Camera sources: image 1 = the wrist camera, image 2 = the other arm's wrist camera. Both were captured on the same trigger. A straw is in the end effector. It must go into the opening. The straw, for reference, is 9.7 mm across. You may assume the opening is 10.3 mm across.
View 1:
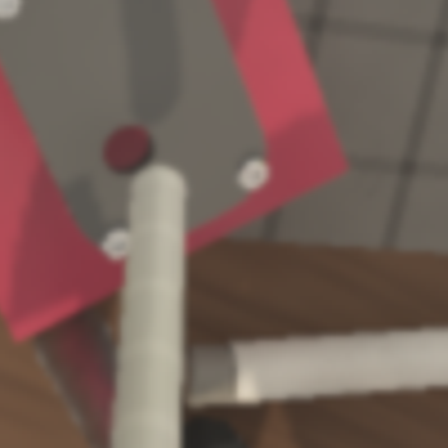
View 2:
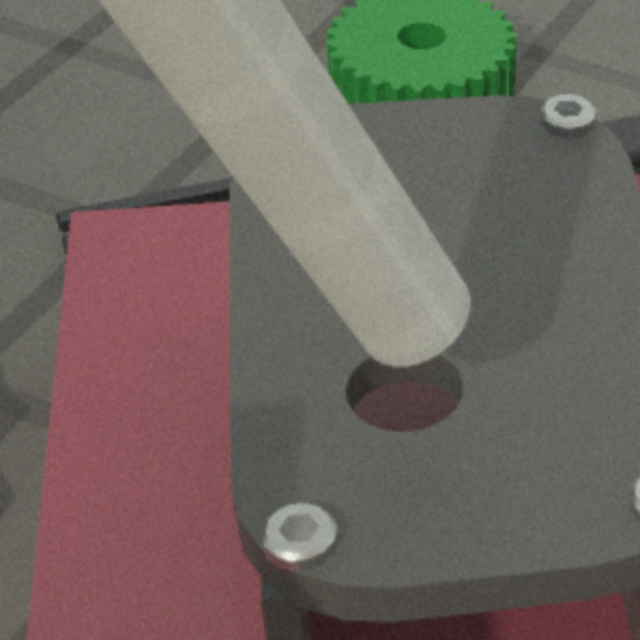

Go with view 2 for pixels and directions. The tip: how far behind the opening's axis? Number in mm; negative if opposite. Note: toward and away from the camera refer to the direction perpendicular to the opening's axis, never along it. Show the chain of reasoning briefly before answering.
View 2: tip at [415, 316], opening at [404, 388]
View 1: tip at [158, 187], opening at [128, 150]
Let g be the gap along the axis, d the offset away from view 2's camera, and s the offset to the right in view 2
s ≈ 1.1 mm
In view 2 it looks 5.9 mm out along the axis: 0.7 g + 0.71 d = 5.9
In view 1 it looks 8.7 mm out along the axis: 0.43 g - 0.87 d + 0.25 s = 8.7
Solving: g = 12.2 mm, d = -3.7 mm
So: -3.7
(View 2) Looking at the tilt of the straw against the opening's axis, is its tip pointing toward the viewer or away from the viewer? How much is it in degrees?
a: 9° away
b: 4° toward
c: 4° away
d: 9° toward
a
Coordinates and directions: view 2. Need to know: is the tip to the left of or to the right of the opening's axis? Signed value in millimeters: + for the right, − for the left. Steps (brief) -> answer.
Tip at [415, 316], opening at [404, 388]
Gap along the axis ≈ 12.2 mm
Pushed straight in, it lands at [418, 418]
Its miss has a component of 12.8 px to the right
Scale that way ≈ 11.47 px/mm
Offset = 12.8 / 11.47 = 1.1 mm
So: 1.1
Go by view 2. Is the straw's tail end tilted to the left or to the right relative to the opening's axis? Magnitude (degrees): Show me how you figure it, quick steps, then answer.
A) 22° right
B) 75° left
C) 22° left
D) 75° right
Tip at [415, 316]
30 mm back along its center line: [245, 75]
If it were straight, that would be at [406, 10]
The difference has a component of 162.0 px to the left
At about 14.38 px/mm, that's 162.0 / 14.38 = 11.3 mm
Its tail end leans asin(11.3 / 30) = 22° that way, so its tip points to the right
So: C
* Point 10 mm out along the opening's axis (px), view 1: [143, 168]
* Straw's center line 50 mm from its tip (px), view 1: [148, 384]
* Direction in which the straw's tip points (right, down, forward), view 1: [0.04, -0.55, 0.84]
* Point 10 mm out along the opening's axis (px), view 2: [401, 306]
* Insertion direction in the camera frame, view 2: [-0.06, 0.77, 0.64]
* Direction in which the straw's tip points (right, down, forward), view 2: [0.30, 0.60, 0.74]
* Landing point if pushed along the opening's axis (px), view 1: [140, 164]
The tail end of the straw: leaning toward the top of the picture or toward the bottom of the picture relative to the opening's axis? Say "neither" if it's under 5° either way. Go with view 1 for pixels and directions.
Down
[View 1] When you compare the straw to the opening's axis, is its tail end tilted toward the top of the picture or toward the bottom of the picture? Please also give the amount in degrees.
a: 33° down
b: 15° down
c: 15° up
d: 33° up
b
